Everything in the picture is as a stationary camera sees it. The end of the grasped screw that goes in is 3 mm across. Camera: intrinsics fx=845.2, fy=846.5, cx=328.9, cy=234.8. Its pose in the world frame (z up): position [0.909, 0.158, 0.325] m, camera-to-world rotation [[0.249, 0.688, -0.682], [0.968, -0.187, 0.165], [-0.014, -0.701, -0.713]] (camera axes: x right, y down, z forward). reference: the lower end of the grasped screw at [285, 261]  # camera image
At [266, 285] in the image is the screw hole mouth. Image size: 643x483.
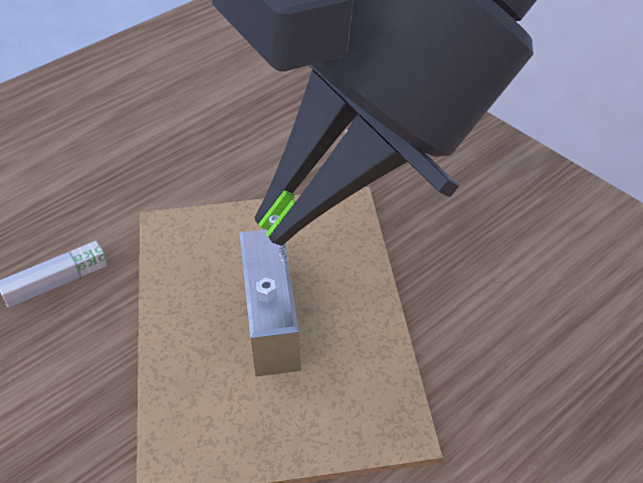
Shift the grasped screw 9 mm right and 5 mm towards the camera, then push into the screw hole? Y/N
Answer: No. That move goes the wrong way. Tilt the grasped screw's rear end 7° right, pivoting on its leading end. Shift the grasped screw 9 mm left and 5 mm towards the camera. Then slide it straight in.
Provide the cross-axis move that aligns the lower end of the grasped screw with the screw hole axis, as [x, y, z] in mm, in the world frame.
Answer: [3.8, -9.8, 0.0]
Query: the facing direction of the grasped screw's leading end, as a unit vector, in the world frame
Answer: [0.01, 0.11, -0.99]
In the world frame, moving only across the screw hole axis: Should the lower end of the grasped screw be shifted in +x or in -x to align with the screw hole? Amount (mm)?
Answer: 4 mm +x
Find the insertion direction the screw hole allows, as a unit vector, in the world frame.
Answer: [0.00, 0.00, -1.00]
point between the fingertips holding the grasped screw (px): [267, 232]
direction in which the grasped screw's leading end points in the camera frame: [0.13, 0.69, 0.72]
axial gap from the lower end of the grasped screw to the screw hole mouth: 8 mm
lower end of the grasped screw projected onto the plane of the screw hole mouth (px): [286, 274]
